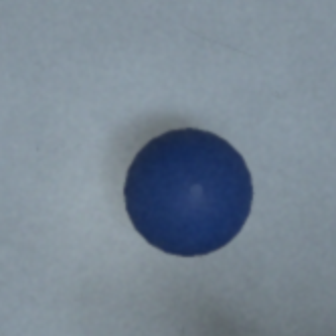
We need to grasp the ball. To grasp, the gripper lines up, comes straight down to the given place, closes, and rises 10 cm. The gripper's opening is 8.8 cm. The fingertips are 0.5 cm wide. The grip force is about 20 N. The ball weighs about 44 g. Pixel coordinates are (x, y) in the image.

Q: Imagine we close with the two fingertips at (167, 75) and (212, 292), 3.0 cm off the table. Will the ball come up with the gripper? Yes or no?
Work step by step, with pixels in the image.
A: Way in: clear.
The fingers overlap it by 2.2 cm from their tips.
Width at the pads: 5.0 cm
Once gripped, the pads press on it about 10° from head-on.
Weight: about 44 g
Center of mass: (188, 192), 0.1 cm horizontally from the middle of where it's gripped
The pads can hold that.
Answer: Yes
